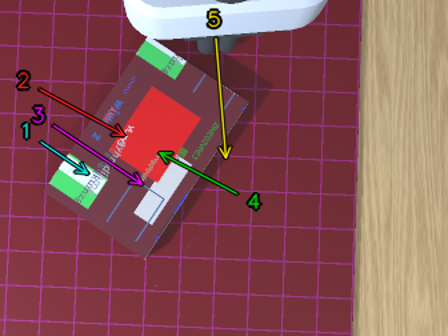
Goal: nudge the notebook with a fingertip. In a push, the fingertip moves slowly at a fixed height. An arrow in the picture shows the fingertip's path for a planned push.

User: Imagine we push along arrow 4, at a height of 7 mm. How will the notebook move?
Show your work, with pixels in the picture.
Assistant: The push goes from (237, 193) to (160, 153).
In the picture, it goes mostly left.
The center of mass is at (146, 147).
The push's line passes through the center of mass.
Pushing left, through the center of mass, slides it with almost no turn.
Answer: It slides along with almost no turn.
